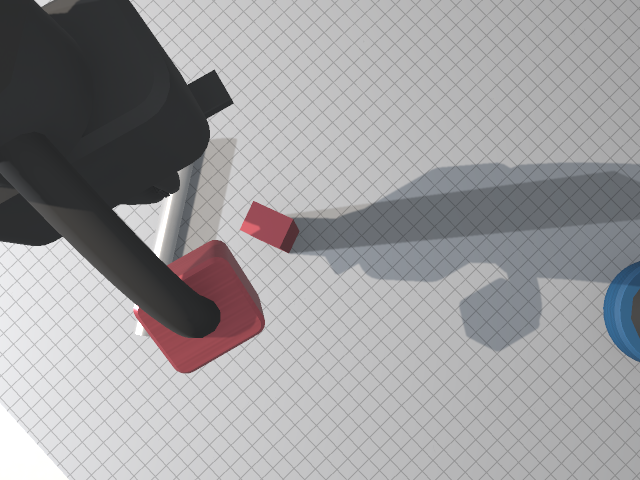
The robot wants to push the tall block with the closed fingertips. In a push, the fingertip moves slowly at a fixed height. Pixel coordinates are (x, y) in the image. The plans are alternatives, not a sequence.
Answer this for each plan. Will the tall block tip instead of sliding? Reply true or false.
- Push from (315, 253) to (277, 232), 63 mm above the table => true
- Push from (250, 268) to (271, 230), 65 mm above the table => true
